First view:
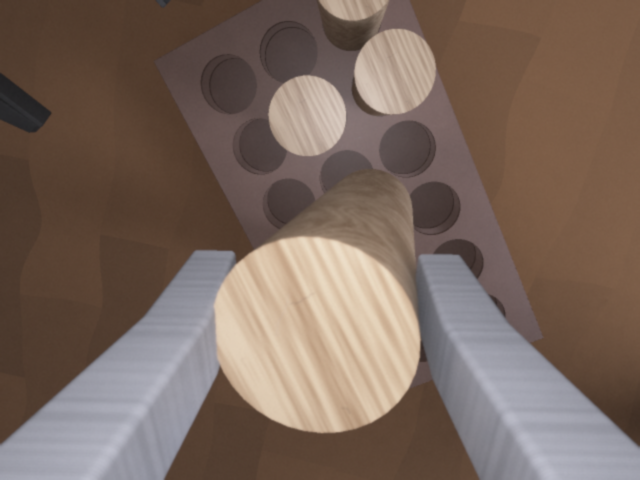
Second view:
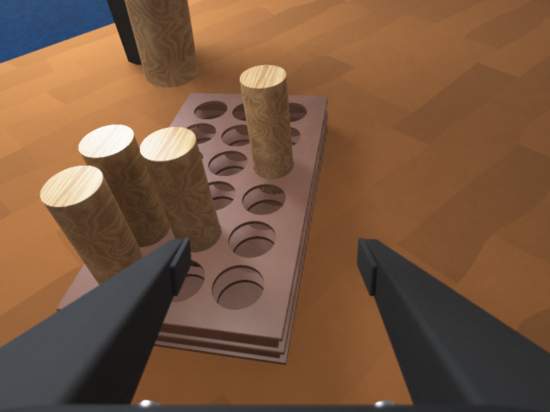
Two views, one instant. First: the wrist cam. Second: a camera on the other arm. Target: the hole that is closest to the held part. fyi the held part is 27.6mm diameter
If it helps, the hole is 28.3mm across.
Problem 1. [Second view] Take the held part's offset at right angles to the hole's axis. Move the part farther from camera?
No
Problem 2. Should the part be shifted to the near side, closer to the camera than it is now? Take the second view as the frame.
Yes
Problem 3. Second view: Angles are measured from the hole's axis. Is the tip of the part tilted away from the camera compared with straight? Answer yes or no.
yes
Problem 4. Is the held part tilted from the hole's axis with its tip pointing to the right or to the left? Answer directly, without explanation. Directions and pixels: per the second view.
left
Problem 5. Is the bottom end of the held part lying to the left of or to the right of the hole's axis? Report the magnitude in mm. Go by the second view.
5 mm left
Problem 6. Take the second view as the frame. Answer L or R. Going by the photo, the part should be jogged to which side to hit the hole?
R
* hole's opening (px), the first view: (346, 178)
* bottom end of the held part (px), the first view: (369, 210)
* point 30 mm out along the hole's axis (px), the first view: (347, 186)
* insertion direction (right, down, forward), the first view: [0.06, -0.26, 0.96]
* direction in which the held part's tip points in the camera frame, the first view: [0.19, -0.24, 0.95]
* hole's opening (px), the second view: (214, 195)
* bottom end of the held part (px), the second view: (171, 72)
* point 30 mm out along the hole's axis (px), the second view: (204, 160)
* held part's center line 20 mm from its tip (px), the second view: (164, 35)
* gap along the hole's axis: 86 mm
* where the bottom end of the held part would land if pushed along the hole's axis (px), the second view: (206, 191)
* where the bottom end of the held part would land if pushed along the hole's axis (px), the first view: (361, 177)
